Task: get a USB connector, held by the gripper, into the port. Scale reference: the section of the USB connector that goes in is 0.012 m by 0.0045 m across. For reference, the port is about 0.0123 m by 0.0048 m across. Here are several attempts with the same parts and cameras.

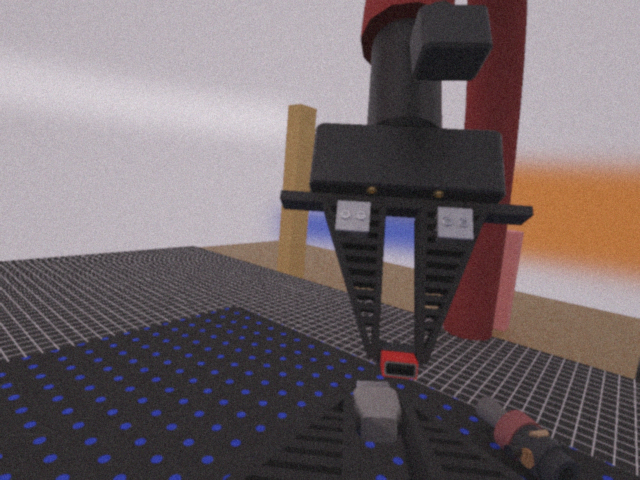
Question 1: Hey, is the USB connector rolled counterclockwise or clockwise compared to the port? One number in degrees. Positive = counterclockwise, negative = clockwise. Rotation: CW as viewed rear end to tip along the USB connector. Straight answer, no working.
4
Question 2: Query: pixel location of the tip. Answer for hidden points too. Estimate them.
[372, 386]
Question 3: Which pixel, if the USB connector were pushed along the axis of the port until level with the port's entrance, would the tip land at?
[369, 364]

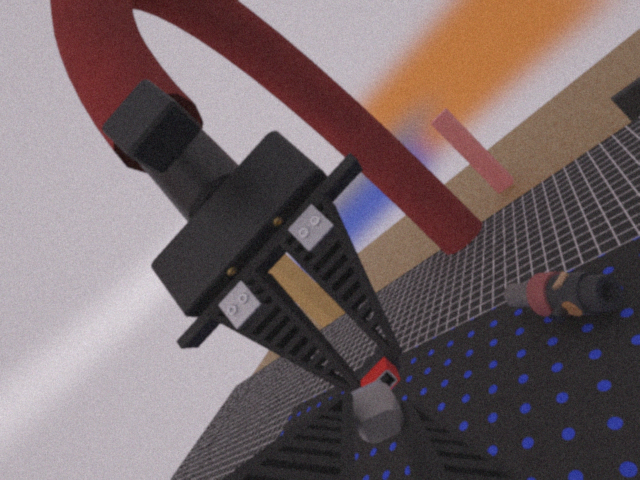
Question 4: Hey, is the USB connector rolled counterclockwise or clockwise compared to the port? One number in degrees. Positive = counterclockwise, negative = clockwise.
-23
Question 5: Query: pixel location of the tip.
[368, 390]
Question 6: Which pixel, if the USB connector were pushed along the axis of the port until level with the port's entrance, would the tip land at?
[366, 379]

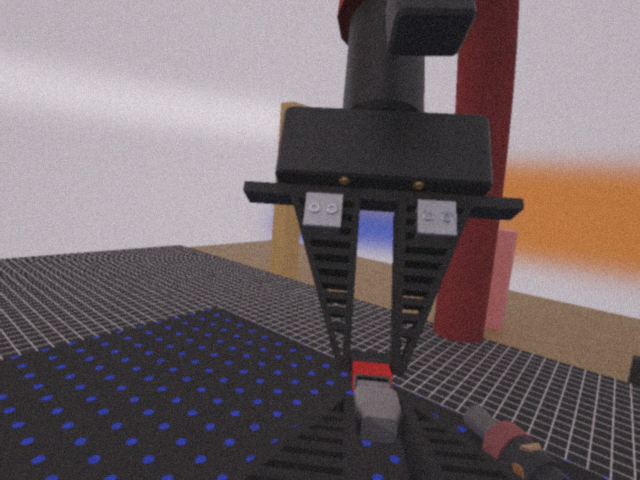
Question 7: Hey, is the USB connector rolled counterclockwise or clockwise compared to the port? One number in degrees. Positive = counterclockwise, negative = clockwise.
0
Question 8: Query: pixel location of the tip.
[372, 386]
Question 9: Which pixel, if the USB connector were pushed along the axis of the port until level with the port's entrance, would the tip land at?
[372, 383]
